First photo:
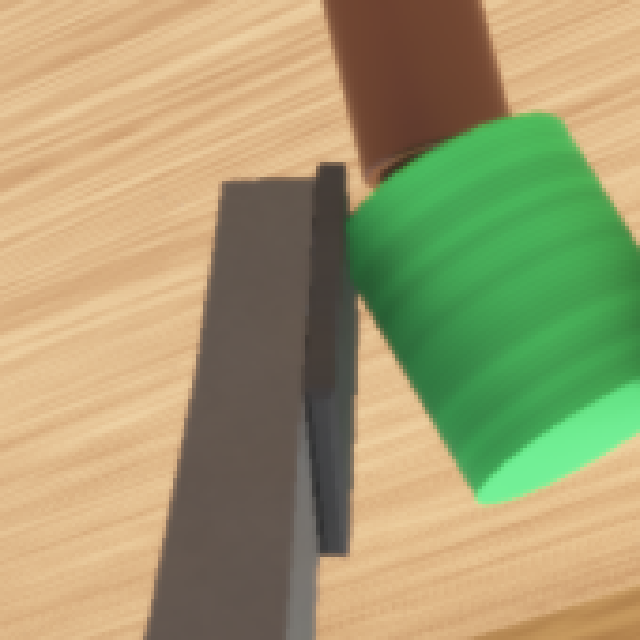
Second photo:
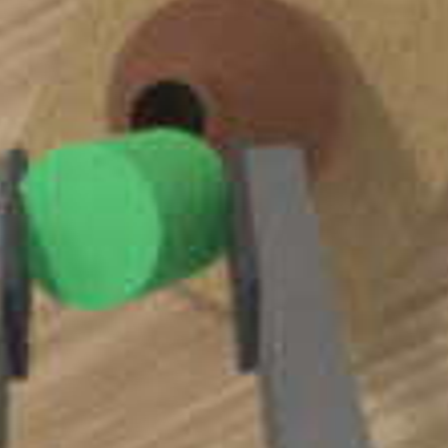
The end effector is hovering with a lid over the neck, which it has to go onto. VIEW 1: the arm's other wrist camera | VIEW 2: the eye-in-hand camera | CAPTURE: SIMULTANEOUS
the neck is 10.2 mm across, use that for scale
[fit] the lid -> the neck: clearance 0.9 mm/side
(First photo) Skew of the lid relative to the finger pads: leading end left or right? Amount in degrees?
Left, 28 degrees

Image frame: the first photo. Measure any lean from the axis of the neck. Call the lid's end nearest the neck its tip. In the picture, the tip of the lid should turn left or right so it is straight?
right

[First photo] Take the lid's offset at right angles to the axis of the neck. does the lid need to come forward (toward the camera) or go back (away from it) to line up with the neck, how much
back, 8.8 mm

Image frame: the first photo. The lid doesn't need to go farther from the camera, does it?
Yes, it does.
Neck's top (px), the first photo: [441, 165]
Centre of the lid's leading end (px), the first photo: [447, 185]
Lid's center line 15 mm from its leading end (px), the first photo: [573, 397]
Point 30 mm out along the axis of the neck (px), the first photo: [555, 630]
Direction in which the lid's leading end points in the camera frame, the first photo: [-0.50, -0.81, 0.30]
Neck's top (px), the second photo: [168, 118]
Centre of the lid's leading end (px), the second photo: [166, 205]
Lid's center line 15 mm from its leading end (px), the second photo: [96, 224]
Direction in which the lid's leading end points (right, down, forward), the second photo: [0.47, -0.07, 0.88]
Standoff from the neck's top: 0.40 cm
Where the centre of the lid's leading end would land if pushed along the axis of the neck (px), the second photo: [173, 201]
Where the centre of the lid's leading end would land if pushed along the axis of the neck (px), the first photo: [432, 123]

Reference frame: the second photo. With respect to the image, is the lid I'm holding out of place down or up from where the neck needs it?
down
